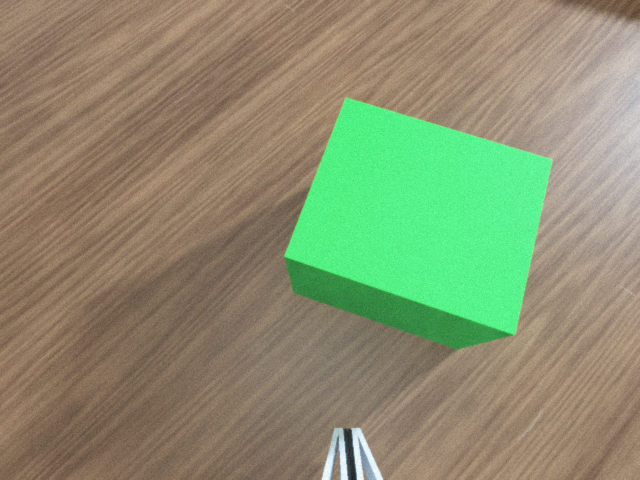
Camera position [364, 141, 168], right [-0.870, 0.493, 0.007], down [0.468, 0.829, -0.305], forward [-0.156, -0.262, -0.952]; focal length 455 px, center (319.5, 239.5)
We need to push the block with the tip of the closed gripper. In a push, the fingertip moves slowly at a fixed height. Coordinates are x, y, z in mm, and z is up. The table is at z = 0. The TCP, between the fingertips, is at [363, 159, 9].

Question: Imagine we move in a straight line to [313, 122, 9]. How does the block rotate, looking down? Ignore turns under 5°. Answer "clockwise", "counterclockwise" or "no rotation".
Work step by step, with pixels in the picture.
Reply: The push goes from [347, 434] to [414, 263].
In the picture, it goes mostly up.
The center of mass is at [406, 234]. Projected to the push's height, it's at [397, 249].
The push's line passes right of the center of mass.
Pushing up, right of the center of mass, turns it counterclockwise.
Answer: counterclockwise

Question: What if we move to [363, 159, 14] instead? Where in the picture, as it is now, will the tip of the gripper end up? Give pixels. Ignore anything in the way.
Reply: [348, 436]
